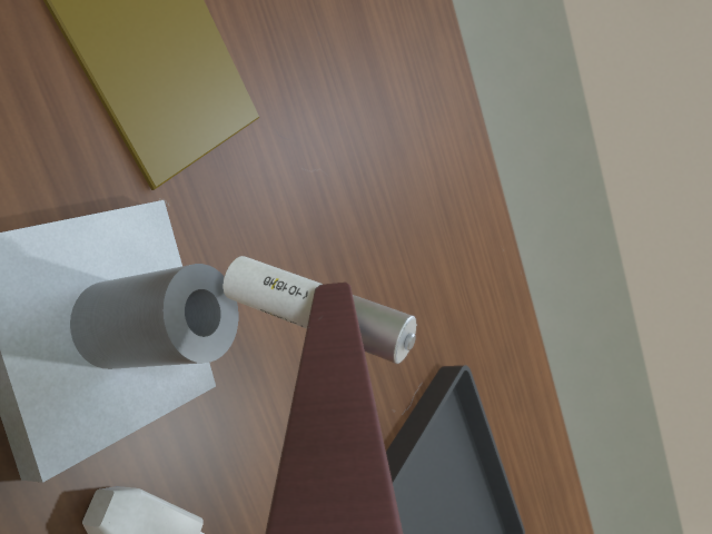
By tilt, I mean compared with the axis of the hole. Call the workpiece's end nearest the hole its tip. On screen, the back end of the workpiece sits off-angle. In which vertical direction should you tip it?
Up
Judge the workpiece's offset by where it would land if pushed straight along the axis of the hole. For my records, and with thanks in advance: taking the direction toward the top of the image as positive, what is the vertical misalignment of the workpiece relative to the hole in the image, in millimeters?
+7.1 mm
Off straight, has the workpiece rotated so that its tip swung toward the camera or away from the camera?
Toward the camera
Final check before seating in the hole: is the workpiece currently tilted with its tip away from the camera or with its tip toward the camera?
It is tilted with its tip 9° toward the camera.
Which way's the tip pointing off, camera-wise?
Toward the camera.
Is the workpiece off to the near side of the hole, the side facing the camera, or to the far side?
far
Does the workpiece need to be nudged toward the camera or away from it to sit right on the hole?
Toward it
